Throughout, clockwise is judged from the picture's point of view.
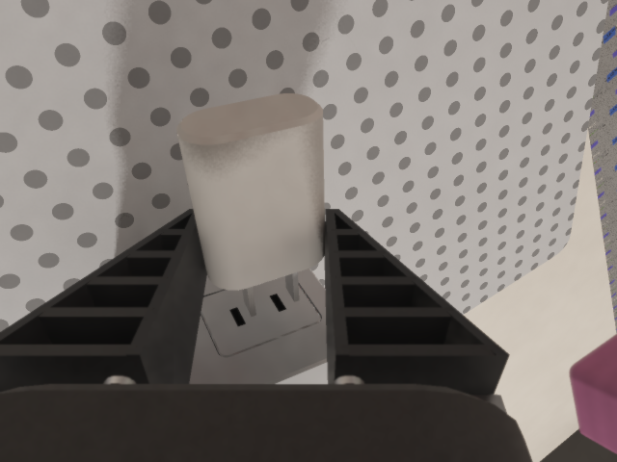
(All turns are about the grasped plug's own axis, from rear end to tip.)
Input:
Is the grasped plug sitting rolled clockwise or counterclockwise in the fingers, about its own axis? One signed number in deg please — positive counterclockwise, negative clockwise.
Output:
24
